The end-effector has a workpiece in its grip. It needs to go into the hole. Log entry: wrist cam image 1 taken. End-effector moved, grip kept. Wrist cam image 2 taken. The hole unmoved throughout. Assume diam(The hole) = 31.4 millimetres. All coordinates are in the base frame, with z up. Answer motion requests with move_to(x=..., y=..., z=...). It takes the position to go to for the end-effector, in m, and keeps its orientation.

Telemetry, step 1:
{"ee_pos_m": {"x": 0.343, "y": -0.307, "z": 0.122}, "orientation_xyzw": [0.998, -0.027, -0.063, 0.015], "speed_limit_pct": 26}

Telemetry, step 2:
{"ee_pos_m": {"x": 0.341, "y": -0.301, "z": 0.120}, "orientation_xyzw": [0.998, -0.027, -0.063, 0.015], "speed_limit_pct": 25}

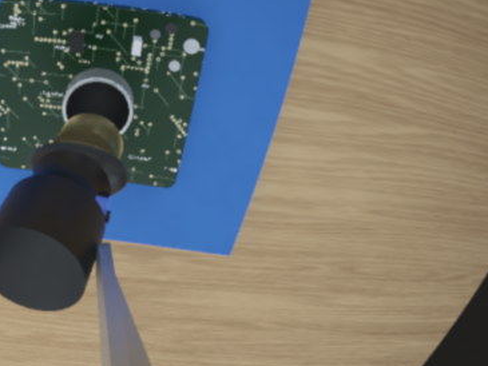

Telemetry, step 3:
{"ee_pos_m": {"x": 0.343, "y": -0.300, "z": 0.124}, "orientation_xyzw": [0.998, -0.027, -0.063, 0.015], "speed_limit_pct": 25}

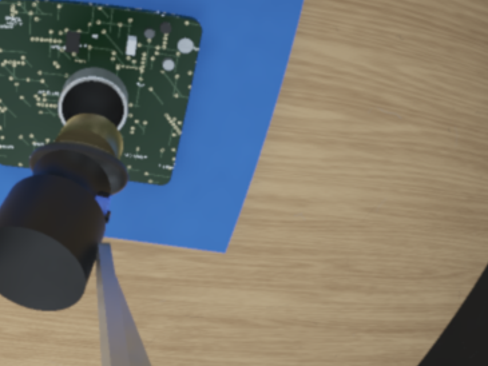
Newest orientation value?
[0.998, -0.027, -0.063, 0.015]

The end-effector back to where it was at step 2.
move_to(x=0.341, y=-0.301, z=0.120)
